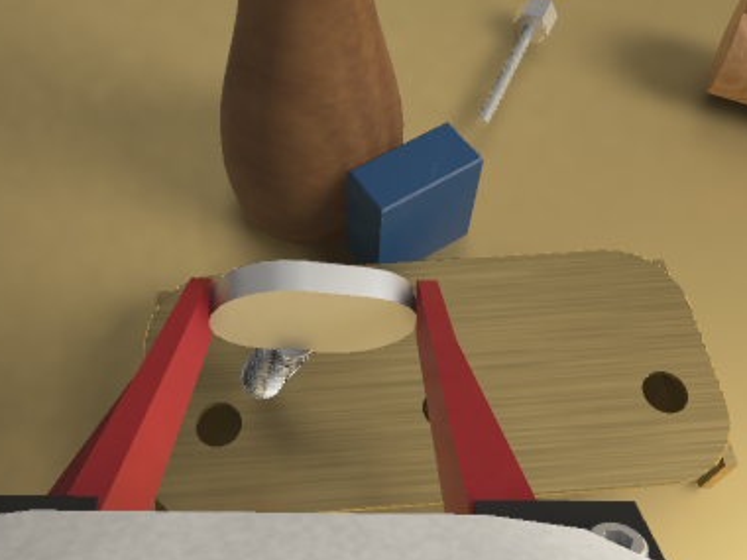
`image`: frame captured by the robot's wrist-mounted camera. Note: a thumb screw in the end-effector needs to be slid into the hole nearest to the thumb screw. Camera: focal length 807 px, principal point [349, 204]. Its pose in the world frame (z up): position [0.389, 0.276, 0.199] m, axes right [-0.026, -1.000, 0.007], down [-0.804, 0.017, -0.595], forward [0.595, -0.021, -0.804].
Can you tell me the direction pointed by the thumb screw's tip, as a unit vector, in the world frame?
[0.08, 0.34, -0.94]

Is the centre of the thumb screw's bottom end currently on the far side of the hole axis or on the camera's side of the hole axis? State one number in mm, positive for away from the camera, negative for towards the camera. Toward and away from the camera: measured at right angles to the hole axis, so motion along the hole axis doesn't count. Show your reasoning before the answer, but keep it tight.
Tip at [260, 377], hole at [218, 424]
Gap along the axis ≈ 9.6 mm
Pushed straight in, it lands at [264, 395]
Its miss has a component of 15.1 px away from the camera
Scale that way ≈ 4.01 px/mm
Offset = 15.1 / 4.01 = 3.8 mm
Answer: +3.8

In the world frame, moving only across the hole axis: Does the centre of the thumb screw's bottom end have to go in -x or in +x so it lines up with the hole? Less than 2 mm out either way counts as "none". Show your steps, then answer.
Move right ≈ -11.8 mm, along [0.29, -0.96, 0.00]
Move away from the camera ≈ -3.8 mm, along [0.96, 0.29, 0.00]
x: -11.8 × 0.29 + -3.8 × 0.96 = -7.1 mm
Answer: -x

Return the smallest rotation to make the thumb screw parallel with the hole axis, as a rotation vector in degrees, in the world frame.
[-20, 5, 0]

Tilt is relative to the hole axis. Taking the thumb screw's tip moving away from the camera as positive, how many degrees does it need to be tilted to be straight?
-11°
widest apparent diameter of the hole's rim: 48 px
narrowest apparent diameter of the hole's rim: 43 px
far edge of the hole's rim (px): [213, 403]
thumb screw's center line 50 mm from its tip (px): [333, 285]
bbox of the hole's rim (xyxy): [195, 402, 241, 447]
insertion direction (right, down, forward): [-0.01, 0.60, 0.80]
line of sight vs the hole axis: 23 degrees
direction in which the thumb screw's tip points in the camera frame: [-0.35, 0.50, 0.80]
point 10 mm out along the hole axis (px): [213, 407]
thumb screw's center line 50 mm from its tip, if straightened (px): [237, 258]
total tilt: 20 degrees
